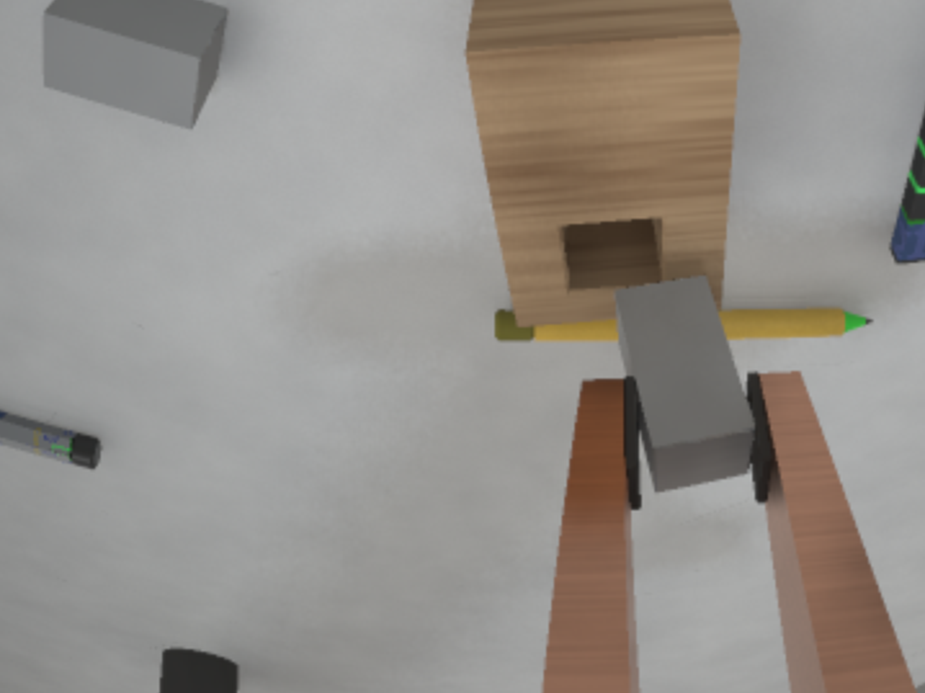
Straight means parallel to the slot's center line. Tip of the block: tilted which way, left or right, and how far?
5.4° to the left
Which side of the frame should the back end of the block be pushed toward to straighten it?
Left
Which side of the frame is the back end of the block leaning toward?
Right
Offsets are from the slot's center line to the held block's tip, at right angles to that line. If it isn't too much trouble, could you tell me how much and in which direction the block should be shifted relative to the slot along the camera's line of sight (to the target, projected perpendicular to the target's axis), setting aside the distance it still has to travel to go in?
9 mm toward the camera
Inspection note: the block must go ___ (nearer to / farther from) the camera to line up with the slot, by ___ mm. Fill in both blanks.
Nearer to, 9 mm
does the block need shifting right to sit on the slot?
no
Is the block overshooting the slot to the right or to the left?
right
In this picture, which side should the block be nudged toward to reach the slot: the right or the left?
It should be nudged toward the left.
